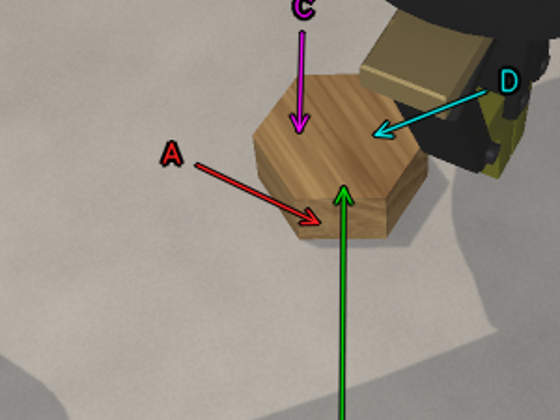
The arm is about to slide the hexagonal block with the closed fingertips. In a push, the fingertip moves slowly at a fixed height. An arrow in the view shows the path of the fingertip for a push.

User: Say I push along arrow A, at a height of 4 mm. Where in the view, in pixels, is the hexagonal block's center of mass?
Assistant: [342, 155]

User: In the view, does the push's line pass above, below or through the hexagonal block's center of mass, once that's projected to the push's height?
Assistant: Below it

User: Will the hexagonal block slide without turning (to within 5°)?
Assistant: No
